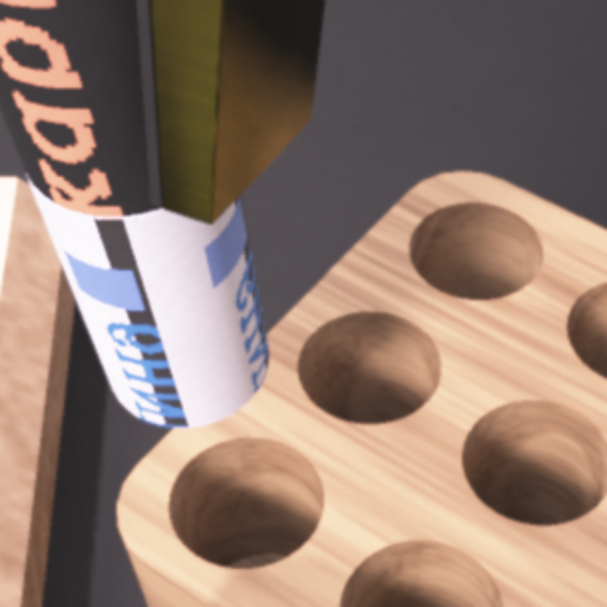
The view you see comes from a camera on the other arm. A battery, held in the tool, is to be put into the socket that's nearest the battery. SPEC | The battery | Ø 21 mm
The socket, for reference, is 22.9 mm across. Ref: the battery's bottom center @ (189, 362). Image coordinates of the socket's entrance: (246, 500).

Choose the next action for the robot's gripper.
Swing the battery's top 2° right and 2° to the far side, pivoting on its bottom. Move the battery 0.0040 m right and 0.0077 m to the near side. Then guide it straight in.
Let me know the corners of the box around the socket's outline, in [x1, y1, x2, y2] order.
[168, 437, 324, 569]
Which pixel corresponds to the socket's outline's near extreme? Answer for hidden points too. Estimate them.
(260, 567)
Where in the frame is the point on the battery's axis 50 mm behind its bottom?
(94, 31)
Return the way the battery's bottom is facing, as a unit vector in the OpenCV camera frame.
[0.02, 0.46, 0.89]
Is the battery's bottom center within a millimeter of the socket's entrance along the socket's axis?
No
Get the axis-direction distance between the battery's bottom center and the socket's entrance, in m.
0.0235 m
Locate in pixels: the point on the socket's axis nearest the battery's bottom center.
(229, 402)
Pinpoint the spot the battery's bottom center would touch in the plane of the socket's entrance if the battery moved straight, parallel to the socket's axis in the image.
(211, 463)
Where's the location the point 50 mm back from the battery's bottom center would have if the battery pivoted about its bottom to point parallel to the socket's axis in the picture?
(114, 13)
